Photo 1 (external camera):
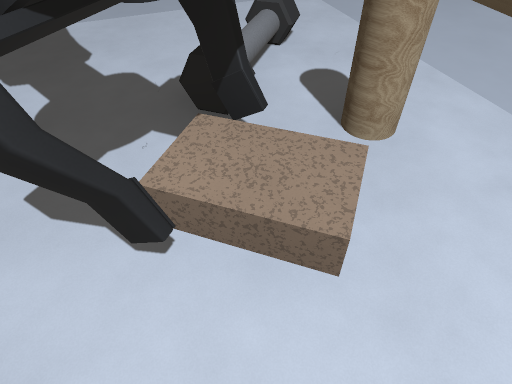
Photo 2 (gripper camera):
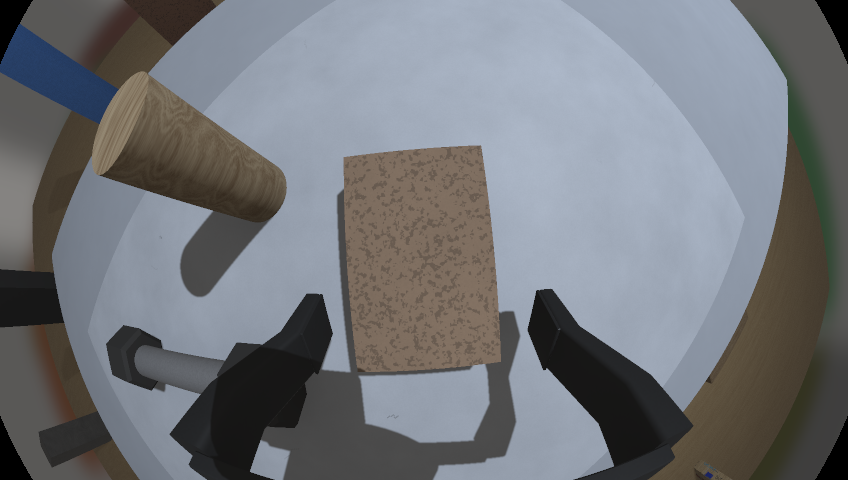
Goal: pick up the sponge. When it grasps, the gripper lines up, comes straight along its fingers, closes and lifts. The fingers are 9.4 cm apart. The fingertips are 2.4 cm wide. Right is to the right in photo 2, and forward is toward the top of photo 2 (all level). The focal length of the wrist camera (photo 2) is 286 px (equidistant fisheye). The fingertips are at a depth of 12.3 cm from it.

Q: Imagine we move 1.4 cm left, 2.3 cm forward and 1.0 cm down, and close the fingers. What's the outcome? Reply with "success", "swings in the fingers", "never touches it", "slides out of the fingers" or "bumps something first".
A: success

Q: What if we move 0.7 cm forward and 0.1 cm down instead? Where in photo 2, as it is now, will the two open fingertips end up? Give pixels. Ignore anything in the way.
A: (328, 299) and (531, 295)

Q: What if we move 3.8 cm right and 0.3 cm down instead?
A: (411, 316) and (596, 304)
